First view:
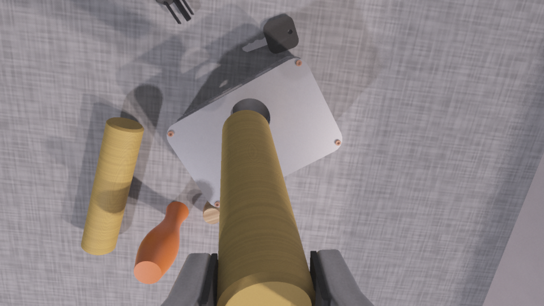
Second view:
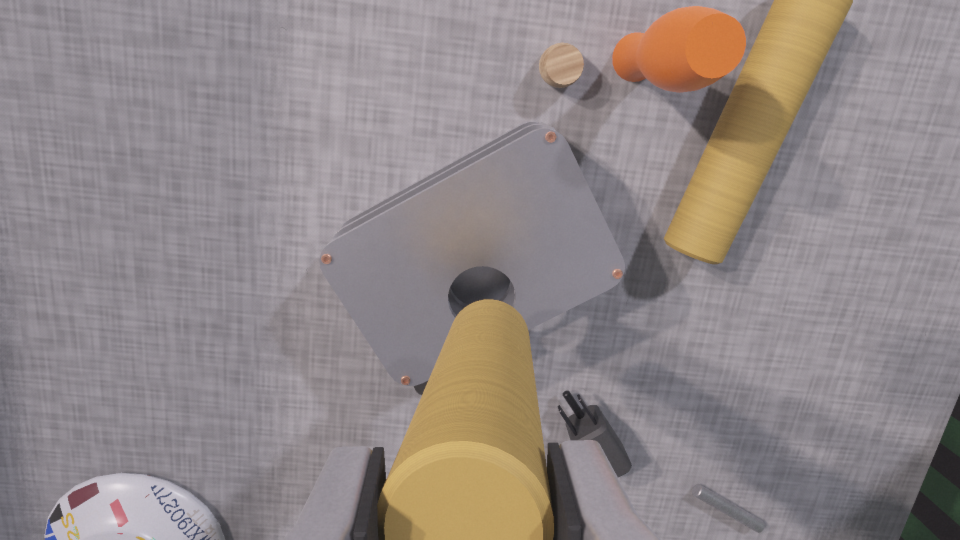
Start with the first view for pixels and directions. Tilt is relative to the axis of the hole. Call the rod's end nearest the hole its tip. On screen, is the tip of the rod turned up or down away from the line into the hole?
up

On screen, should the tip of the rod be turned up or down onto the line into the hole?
down

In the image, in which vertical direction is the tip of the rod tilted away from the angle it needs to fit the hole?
Up

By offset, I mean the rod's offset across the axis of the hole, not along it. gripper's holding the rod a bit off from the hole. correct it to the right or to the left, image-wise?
to the right

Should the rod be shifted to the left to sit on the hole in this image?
No

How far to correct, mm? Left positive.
-1.5 mm

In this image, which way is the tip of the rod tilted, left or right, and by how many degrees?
Left, 4.9 degrees

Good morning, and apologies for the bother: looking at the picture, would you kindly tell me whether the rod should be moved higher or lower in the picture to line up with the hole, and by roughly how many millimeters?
Lower, by 0.8 mm
